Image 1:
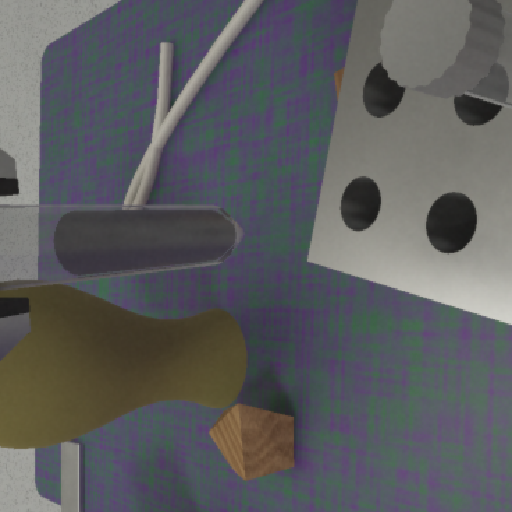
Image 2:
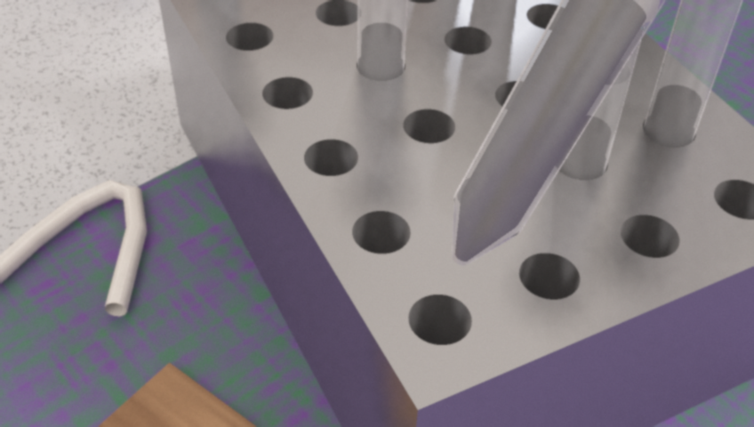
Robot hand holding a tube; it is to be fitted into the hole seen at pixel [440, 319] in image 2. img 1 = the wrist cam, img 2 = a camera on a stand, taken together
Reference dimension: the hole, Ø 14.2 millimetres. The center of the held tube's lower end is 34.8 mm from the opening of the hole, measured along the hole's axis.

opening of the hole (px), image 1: x=360, y=204
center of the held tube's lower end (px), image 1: x=237, y=233
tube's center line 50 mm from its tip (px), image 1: x=100, y=241
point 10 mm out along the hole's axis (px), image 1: x=333, y=200
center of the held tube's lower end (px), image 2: x=460, y=259
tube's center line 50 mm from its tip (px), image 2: x=592, y=34
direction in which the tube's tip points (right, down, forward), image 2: [-0.36, 0.73, 0.58]
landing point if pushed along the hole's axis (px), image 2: x=446, y=365
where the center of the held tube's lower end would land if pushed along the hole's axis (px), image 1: x=338, y=243
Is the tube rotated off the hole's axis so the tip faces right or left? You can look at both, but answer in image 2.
left
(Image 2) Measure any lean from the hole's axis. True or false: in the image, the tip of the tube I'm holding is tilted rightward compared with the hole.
False
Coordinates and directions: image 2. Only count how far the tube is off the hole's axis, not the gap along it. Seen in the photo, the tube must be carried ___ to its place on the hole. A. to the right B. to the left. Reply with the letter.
B
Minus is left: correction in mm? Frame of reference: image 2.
-2.6 mm
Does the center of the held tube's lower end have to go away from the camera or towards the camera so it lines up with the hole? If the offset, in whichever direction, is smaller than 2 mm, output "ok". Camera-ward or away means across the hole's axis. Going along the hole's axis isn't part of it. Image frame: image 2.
away
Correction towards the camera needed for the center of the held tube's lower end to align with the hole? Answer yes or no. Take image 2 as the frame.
no
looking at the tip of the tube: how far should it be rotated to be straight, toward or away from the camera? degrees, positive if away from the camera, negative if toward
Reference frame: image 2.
+11°
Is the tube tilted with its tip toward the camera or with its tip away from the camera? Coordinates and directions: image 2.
It's tilted 11° with its tip toward the camera.
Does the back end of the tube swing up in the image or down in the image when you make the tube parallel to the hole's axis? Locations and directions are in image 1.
up
